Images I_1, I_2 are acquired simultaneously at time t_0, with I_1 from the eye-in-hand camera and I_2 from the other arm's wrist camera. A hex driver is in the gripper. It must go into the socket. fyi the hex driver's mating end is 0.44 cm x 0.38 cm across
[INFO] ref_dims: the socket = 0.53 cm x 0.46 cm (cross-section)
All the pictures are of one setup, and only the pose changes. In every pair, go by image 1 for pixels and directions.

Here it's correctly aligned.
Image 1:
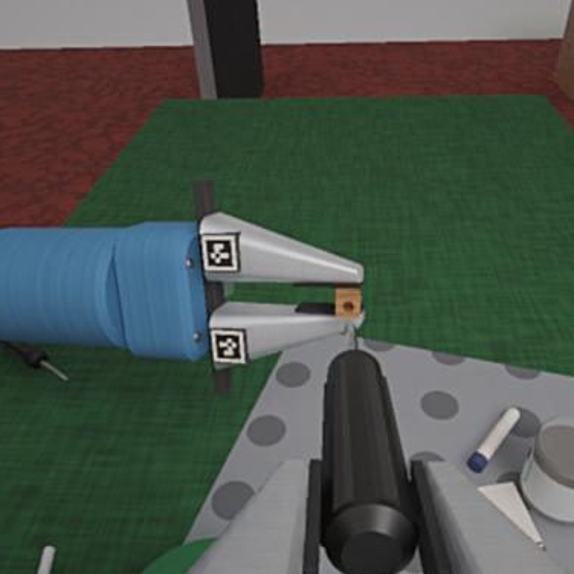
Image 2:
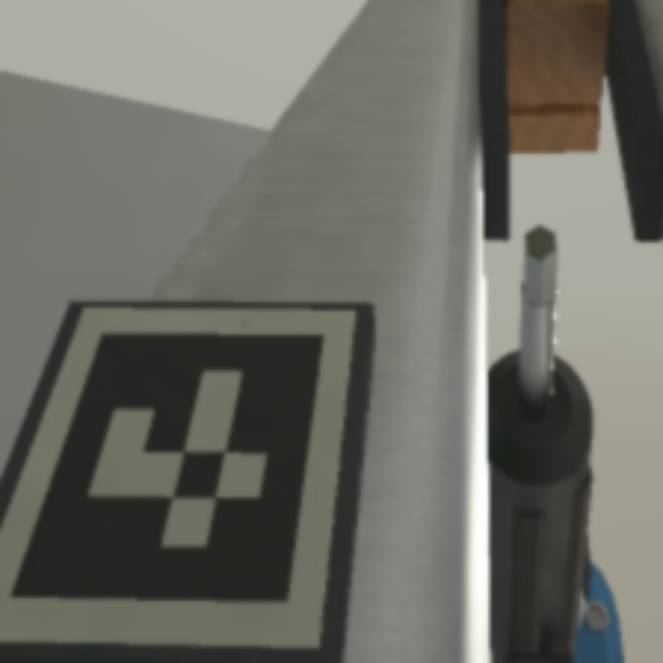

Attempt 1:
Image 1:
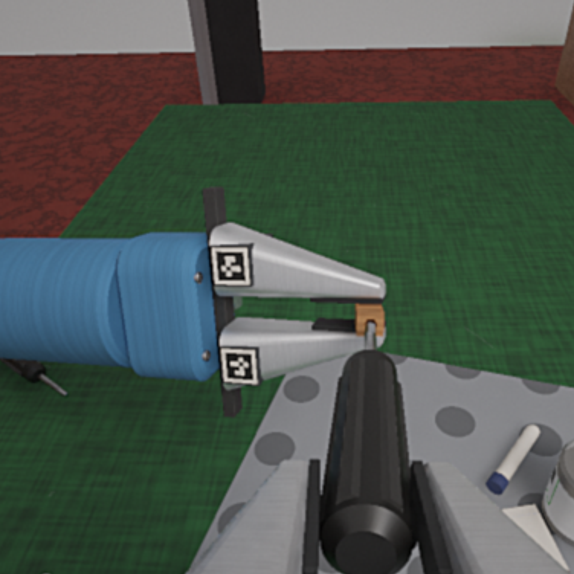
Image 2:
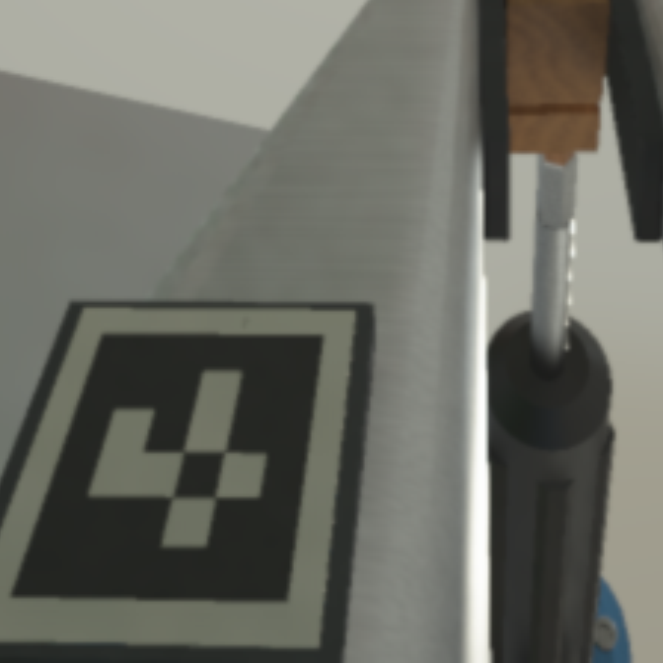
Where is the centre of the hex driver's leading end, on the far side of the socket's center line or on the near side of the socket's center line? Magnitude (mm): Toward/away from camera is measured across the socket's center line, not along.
1 mm to the near side

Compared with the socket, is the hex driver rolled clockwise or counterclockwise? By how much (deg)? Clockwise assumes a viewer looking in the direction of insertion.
12° clockwise

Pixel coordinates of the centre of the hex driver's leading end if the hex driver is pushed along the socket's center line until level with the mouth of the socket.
(369, 321)

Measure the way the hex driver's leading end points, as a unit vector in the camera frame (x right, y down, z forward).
[0.10, -0.30, 0.95]
